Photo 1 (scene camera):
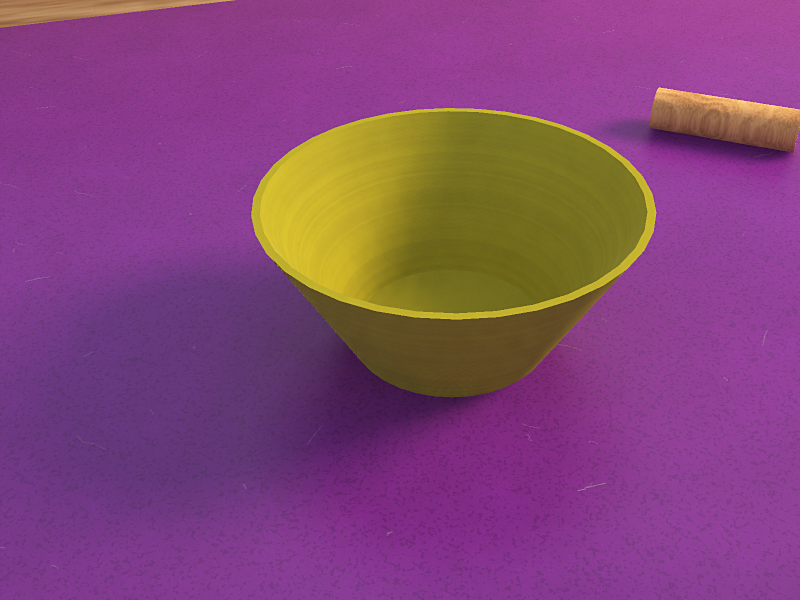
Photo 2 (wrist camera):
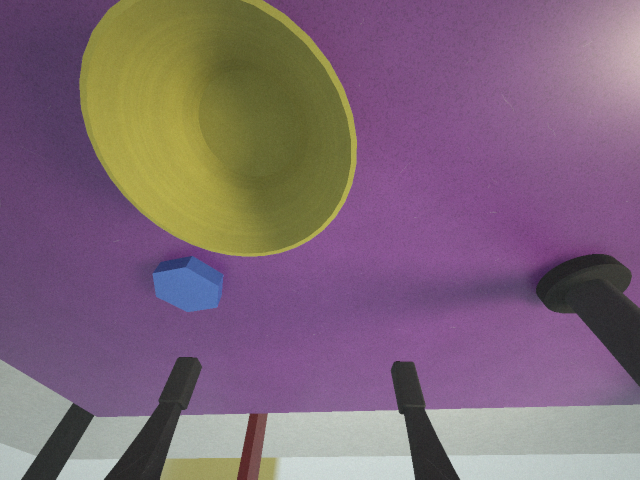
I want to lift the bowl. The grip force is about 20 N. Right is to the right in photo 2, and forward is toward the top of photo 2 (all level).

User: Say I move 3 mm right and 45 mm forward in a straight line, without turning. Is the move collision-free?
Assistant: Yes
